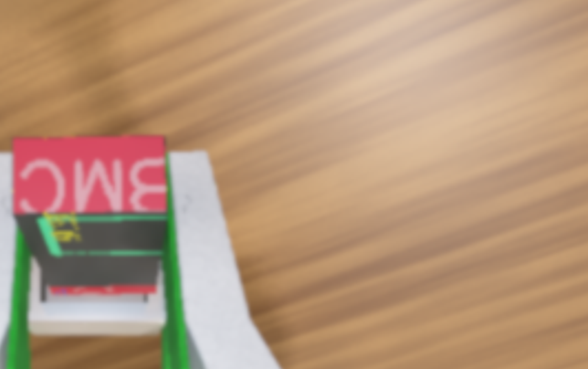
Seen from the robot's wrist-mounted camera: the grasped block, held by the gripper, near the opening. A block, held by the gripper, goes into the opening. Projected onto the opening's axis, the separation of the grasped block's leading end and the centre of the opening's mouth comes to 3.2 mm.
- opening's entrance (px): (93, 272)
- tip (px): (103, 268)
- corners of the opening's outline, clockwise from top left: (39, 243), (146, 242), (148, 302), (39, 302)
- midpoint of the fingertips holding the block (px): (95, 196)
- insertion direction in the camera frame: [0.05, 0.29, 0.96]
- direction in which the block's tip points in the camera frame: [0.08, 0.31, 0.95]
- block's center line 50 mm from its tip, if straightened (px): (103, 208)
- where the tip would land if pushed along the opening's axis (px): (103, 270)
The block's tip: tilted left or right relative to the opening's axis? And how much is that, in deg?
right, 1°
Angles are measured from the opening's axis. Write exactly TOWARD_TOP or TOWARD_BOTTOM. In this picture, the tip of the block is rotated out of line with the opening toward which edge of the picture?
TOWARD_BOTTOM
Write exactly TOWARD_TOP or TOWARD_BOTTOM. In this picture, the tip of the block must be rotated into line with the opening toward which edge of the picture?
TOWARD_TOP
